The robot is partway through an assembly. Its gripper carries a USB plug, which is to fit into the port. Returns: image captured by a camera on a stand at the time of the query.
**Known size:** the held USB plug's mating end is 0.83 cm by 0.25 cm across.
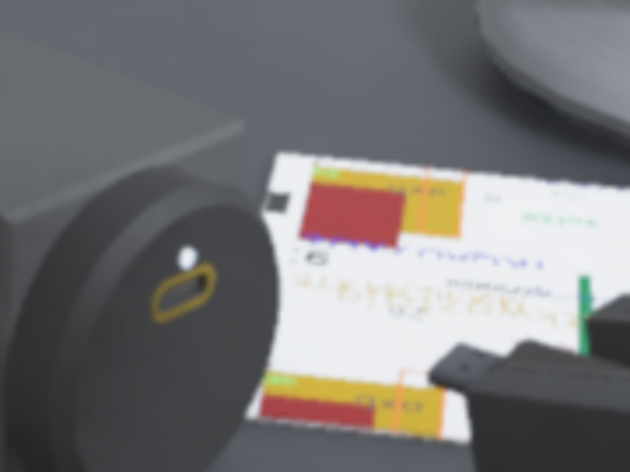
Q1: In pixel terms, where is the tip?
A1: (442, 362)
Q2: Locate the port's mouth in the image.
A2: (183, 292)
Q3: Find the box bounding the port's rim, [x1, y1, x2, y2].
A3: [157, 272, 208, 312]
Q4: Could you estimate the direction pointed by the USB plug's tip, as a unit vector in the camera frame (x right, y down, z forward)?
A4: [-0.88, -0.26, 0.39]
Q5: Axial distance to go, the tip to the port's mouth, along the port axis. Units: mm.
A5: 32.8 mm
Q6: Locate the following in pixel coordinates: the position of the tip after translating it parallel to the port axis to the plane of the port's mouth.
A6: (202, 264)
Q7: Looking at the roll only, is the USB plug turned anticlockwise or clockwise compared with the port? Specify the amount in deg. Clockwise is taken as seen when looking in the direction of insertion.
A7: 1.9 degrees anticlockwise
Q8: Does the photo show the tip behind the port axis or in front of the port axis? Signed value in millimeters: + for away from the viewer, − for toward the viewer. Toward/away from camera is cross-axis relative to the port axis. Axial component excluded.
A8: 1.4
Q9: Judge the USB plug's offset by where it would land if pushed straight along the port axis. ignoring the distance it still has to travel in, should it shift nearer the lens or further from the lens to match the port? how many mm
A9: nearer the lens, 1.4 mm
